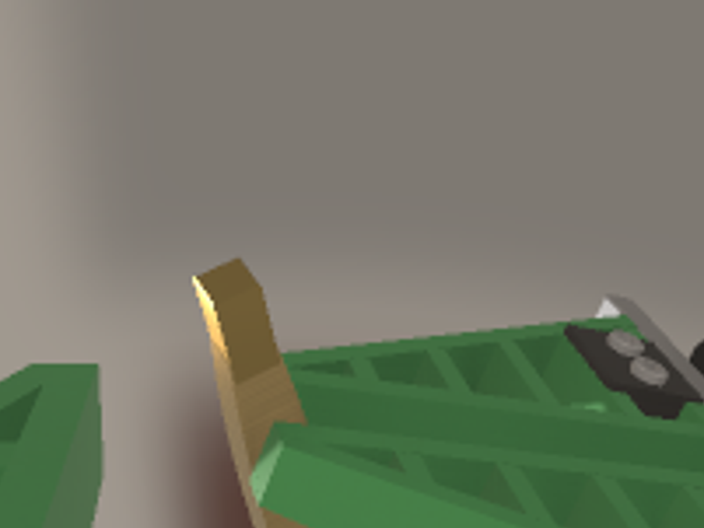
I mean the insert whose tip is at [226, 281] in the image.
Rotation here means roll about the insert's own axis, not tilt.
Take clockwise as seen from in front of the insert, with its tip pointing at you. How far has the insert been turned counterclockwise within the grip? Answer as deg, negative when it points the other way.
10
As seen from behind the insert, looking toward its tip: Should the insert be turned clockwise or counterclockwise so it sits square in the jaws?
Counterclockwise
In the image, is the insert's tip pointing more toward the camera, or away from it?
Toward
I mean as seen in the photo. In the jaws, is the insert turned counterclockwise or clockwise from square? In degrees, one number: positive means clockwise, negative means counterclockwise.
-10
